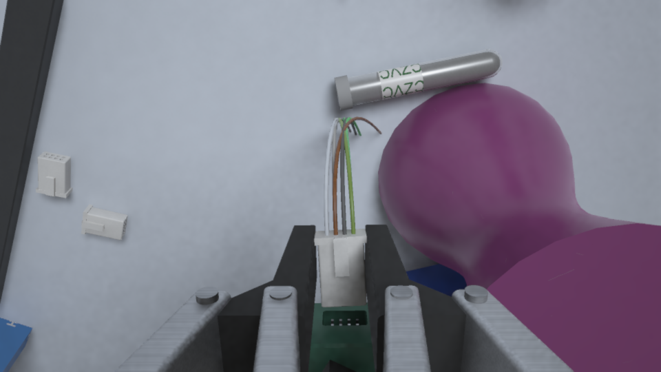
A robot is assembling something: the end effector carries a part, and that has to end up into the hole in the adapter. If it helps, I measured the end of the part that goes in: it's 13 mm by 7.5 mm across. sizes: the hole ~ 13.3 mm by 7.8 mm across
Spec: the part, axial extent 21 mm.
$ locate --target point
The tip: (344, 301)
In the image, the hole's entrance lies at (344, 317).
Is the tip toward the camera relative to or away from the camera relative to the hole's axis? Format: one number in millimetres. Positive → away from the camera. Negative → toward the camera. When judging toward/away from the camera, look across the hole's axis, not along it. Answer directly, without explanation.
0

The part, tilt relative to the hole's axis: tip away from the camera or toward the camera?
toward

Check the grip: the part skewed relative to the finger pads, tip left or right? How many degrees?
right, 3 degrees

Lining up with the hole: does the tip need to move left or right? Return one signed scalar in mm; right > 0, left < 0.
0

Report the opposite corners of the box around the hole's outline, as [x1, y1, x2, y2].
[322, 310, 367, 325]

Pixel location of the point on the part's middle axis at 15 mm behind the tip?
(341, 252)

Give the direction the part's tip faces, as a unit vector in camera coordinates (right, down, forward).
[0.06, 0.98, 0.17]

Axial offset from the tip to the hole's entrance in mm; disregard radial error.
6 mm

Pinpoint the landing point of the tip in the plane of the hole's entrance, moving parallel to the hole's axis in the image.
(344, 318)

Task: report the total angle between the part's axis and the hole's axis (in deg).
8 degrees
